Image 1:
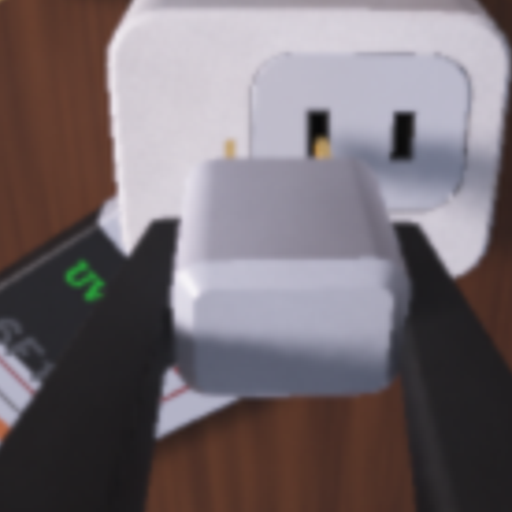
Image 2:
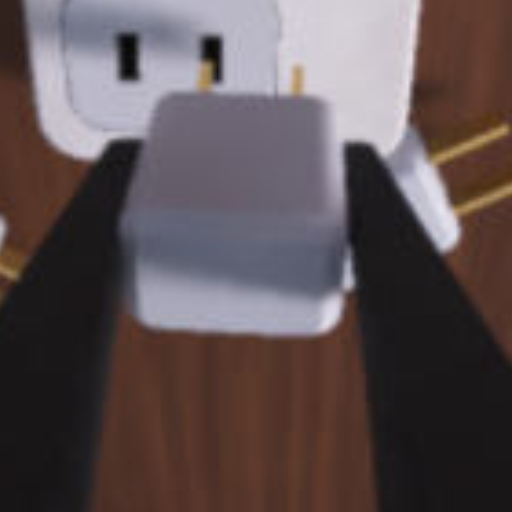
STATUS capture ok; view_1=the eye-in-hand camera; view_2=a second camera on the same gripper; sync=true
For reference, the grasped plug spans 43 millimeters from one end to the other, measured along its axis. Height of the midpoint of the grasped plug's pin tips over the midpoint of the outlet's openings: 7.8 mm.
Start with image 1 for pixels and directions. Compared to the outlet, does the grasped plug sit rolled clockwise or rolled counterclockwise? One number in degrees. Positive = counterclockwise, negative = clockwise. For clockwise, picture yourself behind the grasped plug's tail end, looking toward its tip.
0

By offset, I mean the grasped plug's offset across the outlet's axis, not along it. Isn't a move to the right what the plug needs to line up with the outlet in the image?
Yes

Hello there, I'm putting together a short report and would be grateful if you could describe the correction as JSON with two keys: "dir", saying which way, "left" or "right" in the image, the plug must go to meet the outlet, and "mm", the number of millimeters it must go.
{"dir": "right", "mm": 12}

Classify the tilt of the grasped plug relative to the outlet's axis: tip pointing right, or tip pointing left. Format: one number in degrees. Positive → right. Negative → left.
-2

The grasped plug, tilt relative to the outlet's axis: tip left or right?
Left
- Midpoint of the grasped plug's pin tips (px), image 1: (276, 159)
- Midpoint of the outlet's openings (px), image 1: (360, 135)
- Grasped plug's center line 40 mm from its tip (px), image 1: (290, 326)
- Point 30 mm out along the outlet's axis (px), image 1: (382, 241)
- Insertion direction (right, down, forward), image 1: [0.01, -0.47, 0.88]
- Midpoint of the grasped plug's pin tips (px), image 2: (252, 82)
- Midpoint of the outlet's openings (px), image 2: (169, 58)
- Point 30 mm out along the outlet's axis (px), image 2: (145, 166)
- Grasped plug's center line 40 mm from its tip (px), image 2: (232, 269)
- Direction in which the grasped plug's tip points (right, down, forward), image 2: [0.08, -0.51, 0.86]
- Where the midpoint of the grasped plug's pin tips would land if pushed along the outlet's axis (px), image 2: (252, 59)
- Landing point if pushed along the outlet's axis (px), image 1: (276, 136)

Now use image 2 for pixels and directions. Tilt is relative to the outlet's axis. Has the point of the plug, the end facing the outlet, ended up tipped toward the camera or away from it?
Toward the camera

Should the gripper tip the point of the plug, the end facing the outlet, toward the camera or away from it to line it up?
Away from it
